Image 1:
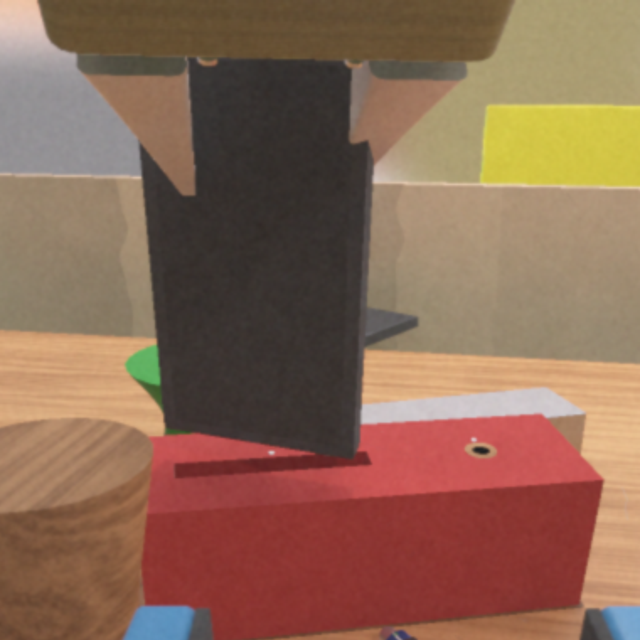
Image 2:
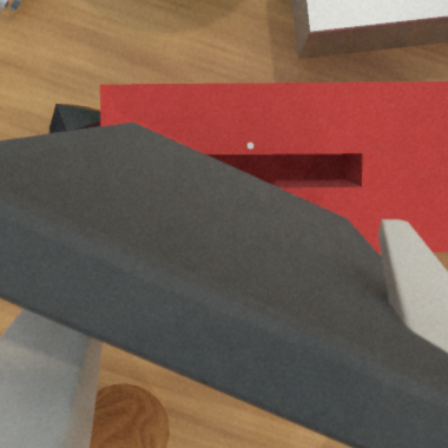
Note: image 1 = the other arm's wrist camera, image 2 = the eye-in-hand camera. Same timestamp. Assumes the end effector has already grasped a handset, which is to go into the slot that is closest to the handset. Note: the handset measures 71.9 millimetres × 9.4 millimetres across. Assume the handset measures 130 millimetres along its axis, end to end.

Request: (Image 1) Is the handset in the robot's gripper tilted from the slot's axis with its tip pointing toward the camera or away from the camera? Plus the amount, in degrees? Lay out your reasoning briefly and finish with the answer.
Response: If it were straight, the handset would be seen about 62° from end-on
It's seen about 60° from end-on
Its tail end leans 62 - 60 = 2° toward the camera, so its tip points away from the camera
So: 2° away

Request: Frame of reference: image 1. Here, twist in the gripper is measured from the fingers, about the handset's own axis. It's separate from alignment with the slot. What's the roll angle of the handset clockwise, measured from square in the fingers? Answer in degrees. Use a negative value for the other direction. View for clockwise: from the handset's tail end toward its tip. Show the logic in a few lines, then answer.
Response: Across its tip, its midline runs from (172, 424) to (353, 454)
Square in the fingers, that would run from (162, 444) to (354, 433)
So it's rolled about 25° clockwise
So: +25

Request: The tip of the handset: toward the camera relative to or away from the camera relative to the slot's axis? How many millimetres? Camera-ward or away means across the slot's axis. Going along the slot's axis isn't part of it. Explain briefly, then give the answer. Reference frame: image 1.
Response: Tip at (260, 438), slot at (273, 464)
Gap along the axis ≈ 12.8 mm
Pushed straight in, it lands at (261, 469)
Its miss has a component of 4.8 px toward the camera
Scale that way ≈ 1.34 px/mm
Offset = 4.8 / 1.34 = 3.6 mm
So: 3.6 mm toward

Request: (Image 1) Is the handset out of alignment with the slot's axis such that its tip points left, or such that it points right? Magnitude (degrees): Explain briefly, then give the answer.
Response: Tip at (260, 438)
50 mm back along its center line: (257, 309)
If it were straight, that would be at (257, 306)
The difference has a component of 0.7 px right
At about 3.01 px/mm, that's 0.7 / 3.01 = 0.2 mm
Its tail end leans asin(0.2 / 50) = 0° that way
So: 0°

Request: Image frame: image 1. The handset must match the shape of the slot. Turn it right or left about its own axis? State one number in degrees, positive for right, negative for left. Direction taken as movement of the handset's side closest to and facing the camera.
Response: +25

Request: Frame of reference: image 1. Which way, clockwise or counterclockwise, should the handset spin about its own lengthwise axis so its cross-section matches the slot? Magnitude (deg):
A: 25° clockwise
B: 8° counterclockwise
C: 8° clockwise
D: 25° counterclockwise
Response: D

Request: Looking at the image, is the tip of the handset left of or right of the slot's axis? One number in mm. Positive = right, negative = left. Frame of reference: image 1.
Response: -4.5
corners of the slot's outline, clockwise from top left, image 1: (174, 463), (366, 450), (372, 465), (173, 478)
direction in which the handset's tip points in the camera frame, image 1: [-0.03, 0.88, 0.47]
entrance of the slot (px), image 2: (250, 171)
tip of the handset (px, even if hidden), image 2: (235, 184)
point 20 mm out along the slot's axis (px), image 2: (250, 175)
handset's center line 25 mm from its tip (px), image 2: (233, 195)
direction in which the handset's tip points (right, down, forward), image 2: [-0.01, -0.15, 0.99]
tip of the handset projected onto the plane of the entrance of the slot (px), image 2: (236, 181)

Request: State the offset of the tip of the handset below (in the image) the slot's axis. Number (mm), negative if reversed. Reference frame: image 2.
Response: +3.3
